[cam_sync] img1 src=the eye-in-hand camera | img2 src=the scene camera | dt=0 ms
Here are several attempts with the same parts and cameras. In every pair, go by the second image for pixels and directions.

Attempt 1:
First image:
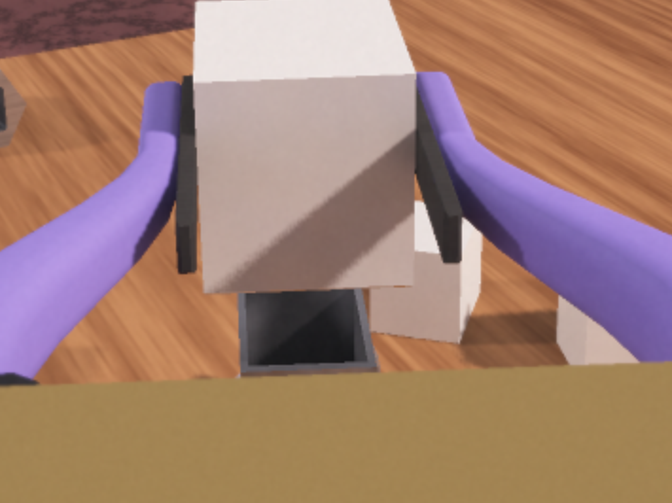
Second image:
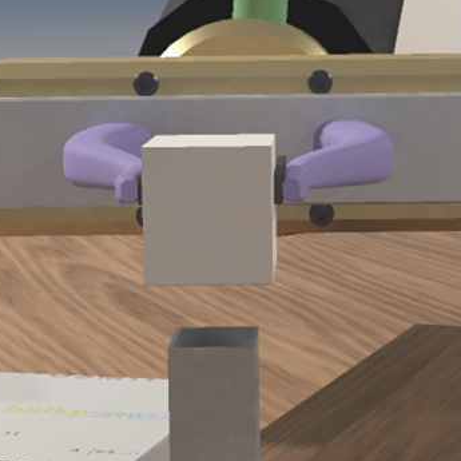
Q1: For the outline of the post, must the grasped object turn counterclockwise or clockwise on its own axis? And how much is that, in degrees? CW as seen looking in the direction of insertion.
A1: 0°

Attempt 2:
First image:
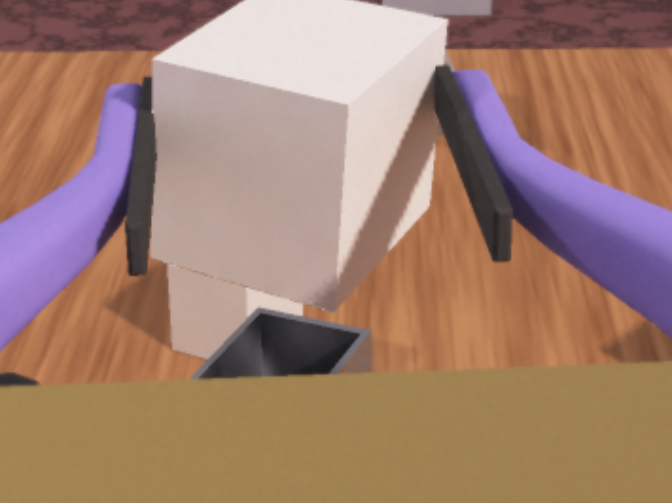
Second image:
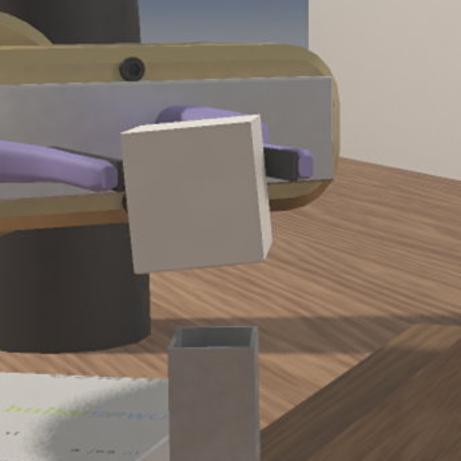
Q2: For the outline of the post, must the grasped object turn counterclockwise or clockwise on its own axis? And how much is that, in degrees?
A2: Counterclockwise, 1°

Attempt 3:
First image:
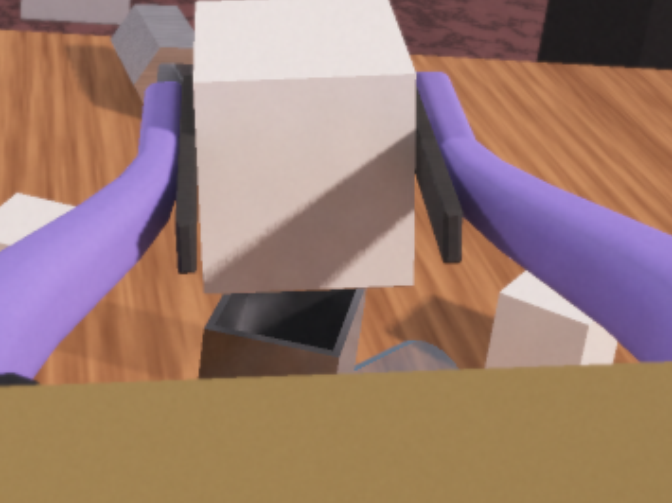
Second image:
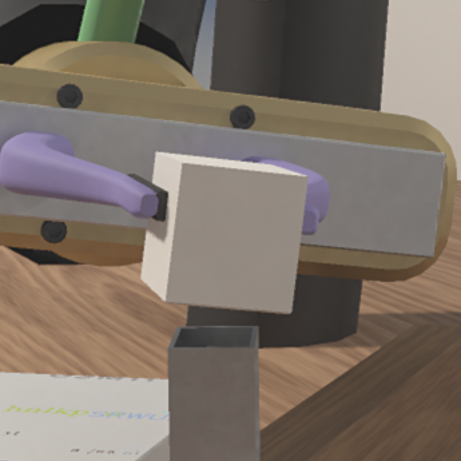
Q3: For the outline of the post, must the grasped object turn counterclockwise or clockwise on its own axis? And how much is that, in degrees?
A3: Clockwise, 15°
